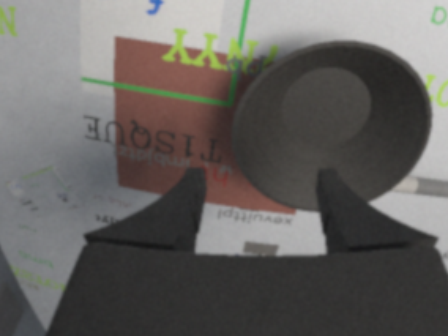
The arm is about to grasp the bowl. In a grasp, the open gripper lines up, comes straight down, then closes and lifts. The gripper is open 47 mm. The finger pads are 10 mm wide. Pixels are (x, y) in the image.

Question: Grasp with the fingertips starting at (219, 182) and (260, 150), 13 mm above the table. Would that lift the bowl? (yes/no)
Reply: no
